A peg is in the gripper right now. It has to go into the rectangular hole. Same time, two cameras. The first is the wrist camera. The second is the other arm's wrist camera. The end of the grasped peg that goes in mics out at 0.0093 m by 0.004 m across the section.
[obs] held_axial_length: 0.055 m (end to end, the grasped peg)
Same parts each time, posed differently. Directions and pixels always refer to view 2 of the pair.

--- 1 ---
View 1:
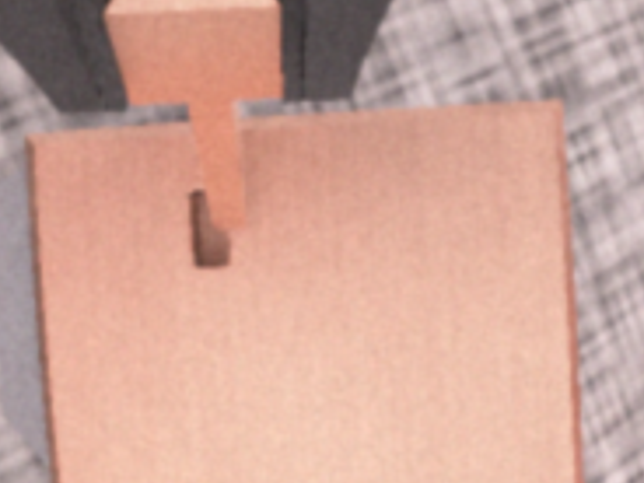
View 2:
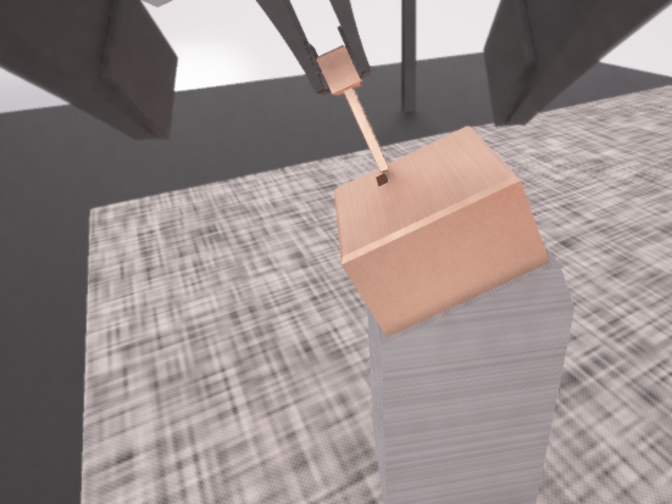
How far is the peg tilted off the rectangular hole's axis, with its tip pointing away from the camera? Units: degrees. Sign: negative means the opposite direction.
-19
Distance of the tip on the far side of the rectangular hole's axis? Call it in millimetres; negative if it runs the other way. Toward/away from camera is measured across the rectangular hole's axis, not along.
3.6
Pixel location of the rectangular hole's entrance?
(381, 179)
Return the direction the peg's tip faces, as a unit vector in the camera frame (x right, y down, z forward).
[0.41, 0.90, 0.14]

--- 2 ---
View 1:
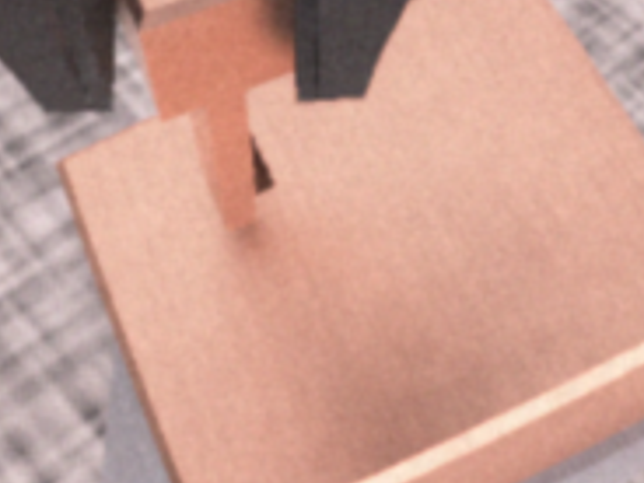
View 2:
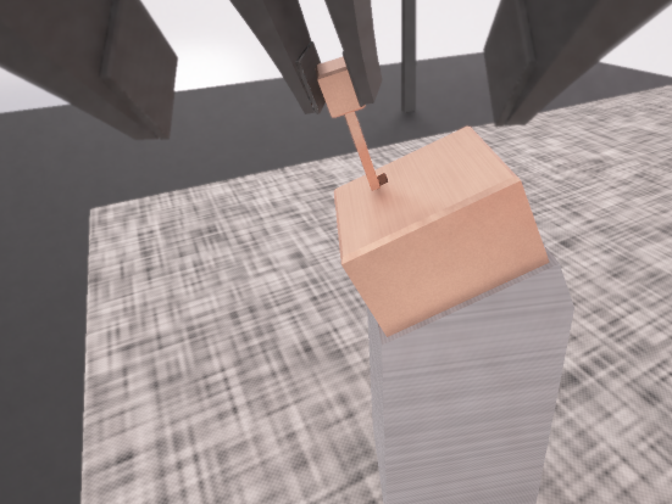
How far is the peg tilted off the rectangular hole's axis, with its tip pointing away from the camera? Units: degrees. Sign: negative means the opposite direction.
9
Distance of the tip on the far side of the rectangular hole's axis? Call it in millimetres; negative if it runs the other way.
-3.8
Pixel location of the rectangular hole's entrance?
(381, 179)
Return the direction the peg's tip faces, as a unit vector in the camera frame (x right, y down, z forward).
[0.25, 0.78, 0.57]
